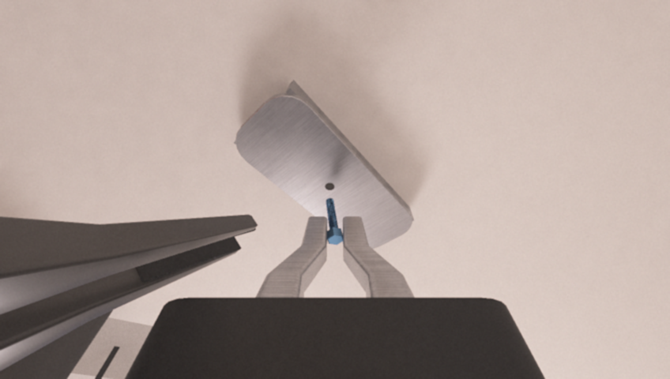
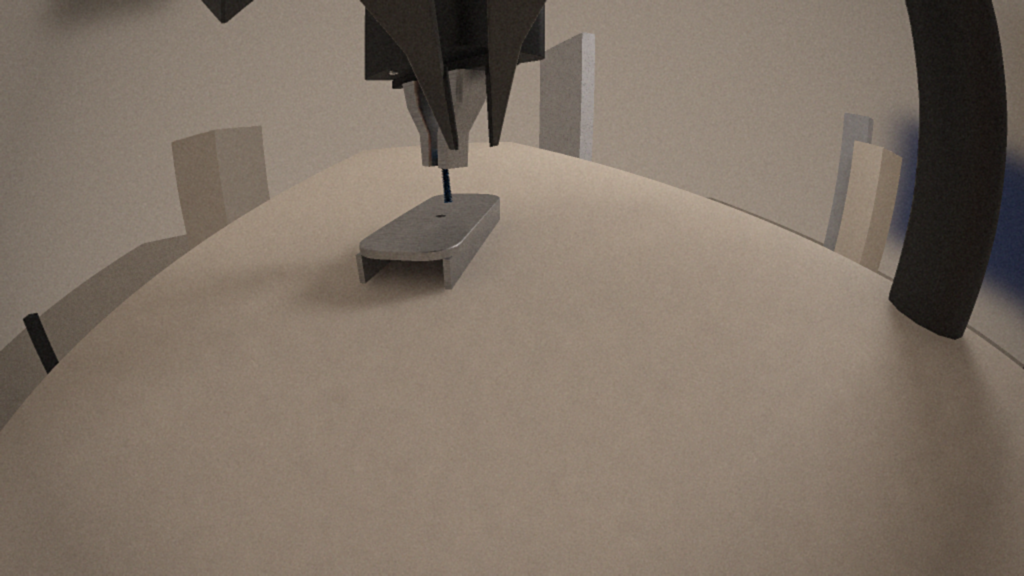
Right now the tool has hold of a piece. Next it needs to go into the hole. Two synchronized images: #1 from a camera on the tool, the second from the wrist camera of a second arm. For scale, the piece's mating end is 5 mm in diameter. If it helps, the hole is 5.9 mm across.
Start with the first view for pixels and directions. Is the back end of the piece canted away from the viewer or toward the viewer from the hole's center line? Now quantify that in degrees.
0°

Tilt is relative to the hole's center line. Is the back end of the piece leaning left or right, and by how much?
Right, 7°

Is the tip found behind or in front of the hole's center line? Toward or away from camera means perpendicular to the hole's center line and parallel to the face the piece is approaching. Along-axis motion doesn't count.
Behind

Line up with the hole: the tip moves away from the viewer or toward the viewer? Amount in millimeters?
Toward, 5 mm

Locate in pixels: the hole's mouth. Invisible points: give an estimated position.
(329, 186)

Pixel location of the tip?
(329, 200)

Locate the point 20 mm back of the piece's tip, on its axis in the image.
(333, 225)

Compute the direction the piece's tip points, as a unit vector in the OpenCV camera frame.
[-0.11, -0.63, 0.77]

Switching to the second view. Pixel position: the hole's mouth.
(440, 216)

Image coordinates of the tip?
(448, 202)

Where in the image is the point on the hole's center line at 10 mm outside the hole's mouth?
(439, 198)

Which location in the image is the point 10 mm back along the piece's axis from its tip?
(446, 184)

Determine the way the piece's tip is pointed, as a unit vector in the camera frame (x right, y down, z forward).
[0.06, 0.94, 0.34]

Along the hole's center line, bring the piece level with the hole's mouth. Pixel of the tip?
(448, 214)

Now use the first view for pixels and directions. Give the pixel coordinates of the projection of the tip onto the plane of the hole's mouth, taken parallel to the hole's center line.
(329, 193)
